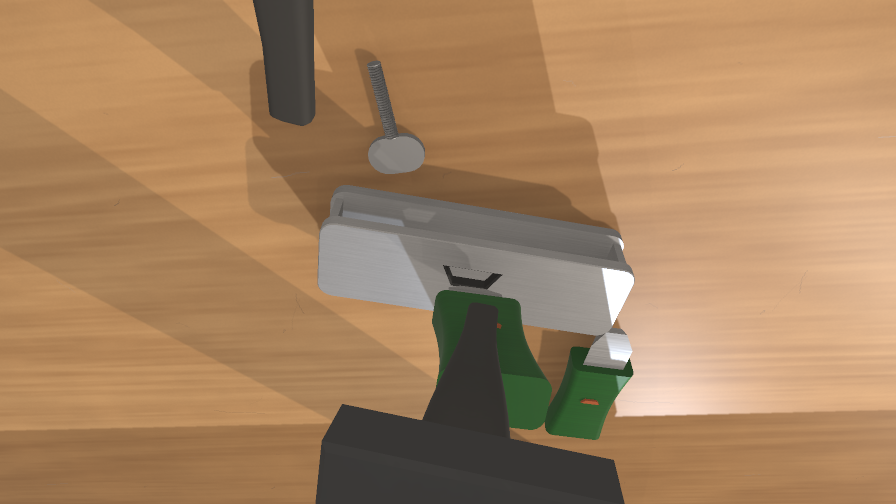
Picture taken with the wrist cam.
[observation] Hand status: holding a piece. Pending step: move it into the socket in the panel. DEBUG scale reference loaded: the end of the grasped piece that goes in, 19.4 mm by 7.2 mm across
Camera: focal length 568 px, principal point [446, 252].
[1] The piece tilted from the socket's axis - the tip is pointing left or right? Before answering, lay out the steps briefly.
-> Tip at [471, 291]
10 mm back along its center line: [473, 301]
If it were straight, that would be at [471, 310]
The difference has a component of 2.0 px right
At about 2.77 px/mm, that's 2.0 / 2.77 = 0.7 mm
Its rear end leans asin(0.7 / 10) = 4° that way, so its tip points left
Answer: left
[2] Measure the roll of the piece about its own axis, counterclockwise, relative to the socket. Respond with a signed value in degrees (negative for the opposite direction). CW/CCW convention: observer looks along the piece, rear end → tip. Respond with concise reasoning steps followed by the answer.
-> Across its tip, its midline runs from [460, 290] to [483, 293]
Matched to the socket, that would run from [460, 289] to [483, 293]
So it's rolled about 1° counterclockwise
Answer: 1
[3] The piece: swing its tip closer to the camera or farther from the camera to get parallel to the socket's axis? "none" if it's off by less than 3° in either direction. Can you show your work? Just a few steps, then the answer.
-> Tip at [471, 291]
10 mm back along its center line: [473, 301]
If it were straight, that would be at [471, 310]
The difference has a component of 7.0 px closer to the camera
At about 2.0 px/mm, that's 7.0 / 2.0 = 3.5 mm
Its rear end leans asin(3.5 / 10) = 20° that way, so its tip points farther from the camera
Answer: closer
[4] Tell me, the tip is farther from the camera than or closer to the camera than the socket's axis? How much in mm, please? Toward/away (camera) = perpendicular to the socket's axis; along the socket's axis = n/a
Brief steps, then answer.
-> Tip at [471, 291], socket at [470, 279]
Gap along the axis ≈ 4.9 mm
Pushed straight in, it lands at [471, 282]
Its miss has a component of 3.8 px farther from the camera
Scale that way ≈ 1.96 px/mm
Offset = 3.8 / 1.96 = 1.9 mm
Answer: 1.9 mm farther
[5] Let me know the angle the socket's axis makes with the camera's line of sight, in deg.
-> 41
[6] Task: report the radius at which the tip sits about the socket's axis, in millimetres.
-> 2.0
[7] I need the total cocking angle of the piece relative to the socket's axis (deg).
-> 21
